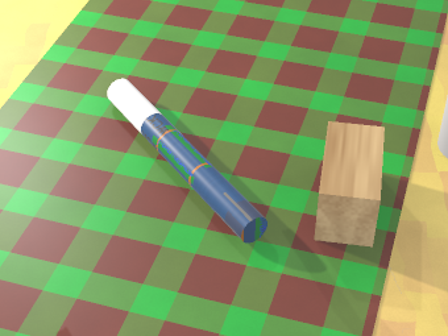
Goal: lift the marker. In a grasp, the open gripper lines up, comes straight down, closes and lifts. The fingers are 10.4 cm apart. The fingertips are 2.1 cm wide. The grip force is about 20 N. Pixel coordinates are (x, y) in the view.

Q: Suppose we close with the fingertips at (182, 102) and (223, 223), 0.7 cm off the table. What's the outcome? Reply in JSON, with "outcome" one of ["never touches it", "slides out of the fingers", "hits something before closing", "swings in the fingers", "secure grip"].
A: {"outcome": "hits something before closing"}
